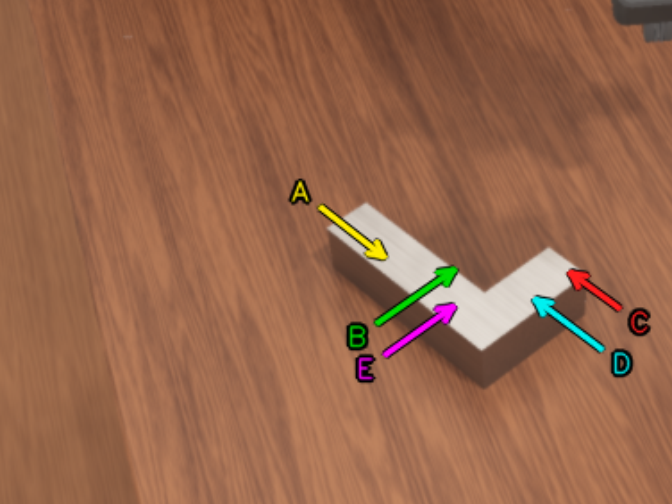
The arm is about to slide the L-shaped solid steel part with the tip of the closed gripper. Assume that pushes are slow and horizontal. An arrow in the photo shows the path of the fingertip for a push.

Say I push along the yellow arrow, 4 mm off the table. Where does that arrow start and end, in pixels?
From (321, 207) to (383, 256)

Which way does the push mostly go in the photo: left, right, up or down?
right

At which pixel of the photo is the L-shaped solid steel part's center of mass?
(454, 296)

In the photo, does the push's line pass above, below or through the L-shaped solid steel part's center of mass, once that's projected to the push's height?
Through it

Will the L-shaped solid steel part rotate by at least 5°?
No.
